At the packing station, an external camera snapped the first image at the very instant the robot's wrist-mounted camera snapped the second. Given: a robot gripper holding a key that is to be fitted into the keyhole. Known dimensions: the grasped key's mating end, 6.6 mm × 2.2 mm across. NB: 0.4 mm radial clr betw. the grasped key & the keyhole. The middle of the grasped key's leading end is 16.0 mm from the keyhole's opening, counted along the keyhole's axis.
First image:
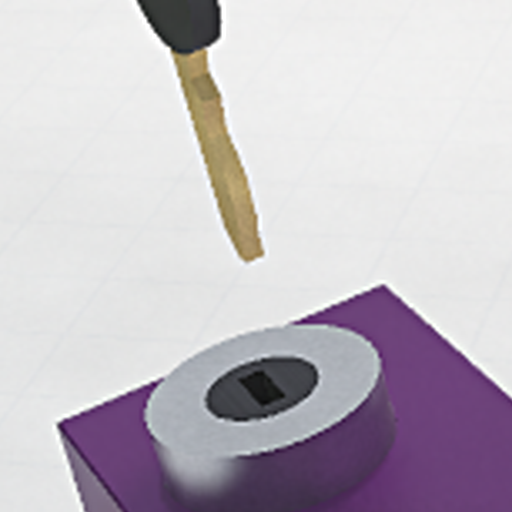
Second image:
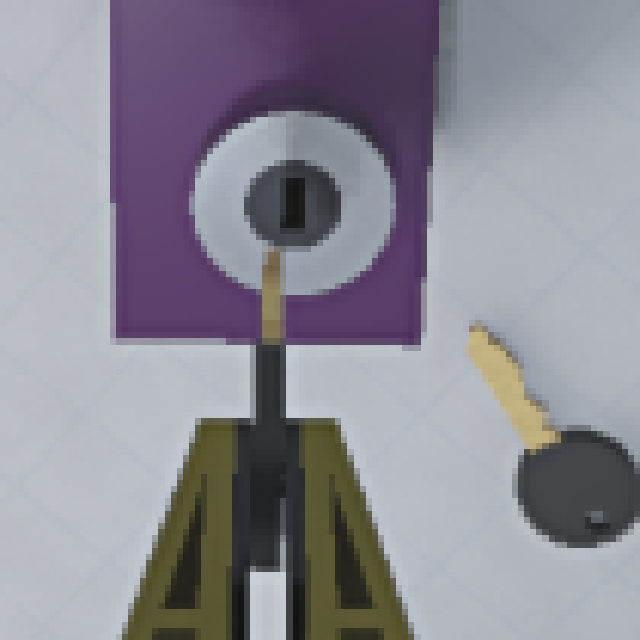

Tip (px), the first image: [252, 257]
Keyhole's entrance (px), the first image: [261, 388]
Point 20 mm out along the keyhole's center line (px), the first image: [214, 228]
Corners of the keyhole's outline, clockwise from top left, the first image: [237, 380], [261, 369], [286, 396], [262, 407]
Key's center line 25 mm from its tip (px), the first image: [186, 38]
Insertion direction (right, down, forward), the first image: [0.28, 0.86, 0.42]
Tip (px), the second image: [273, 255]
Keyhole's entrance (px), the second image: [293, 205]
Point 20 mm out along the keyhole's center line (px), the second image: [296, 284]
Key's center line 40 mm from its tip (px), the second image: [268, 492]
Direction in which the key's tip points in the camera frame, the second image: [0.02, -0.41, 0.91]
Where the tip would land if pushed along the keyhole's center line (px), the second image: [273, 193]
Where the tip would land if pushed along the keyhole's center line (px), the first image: [289, 384]
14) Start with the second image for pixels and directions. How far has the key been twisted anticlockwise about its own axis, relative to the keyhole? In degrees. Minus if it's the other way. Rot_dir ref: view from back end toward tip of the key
1
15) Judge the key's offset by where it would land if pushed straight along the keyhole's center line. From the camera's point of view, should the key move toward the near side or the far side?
Toward the far side.
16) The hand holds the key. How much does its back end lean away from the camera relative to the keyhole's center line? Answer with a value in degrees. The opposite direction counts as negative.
6
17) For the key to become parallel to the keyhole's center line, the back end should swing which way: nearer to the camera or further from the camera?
Nearer
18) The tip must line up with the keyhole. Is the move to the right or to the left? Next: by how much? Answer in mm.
Right, 3 mm
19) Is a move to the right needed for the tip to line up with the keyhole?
Yes
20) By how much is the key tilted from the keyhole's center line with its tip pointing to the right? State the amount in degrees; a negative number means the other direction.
1
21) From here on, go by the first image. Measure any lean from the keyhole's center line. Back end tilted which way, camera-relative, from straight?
Away from the camera.
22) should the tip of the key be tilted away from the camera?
yes
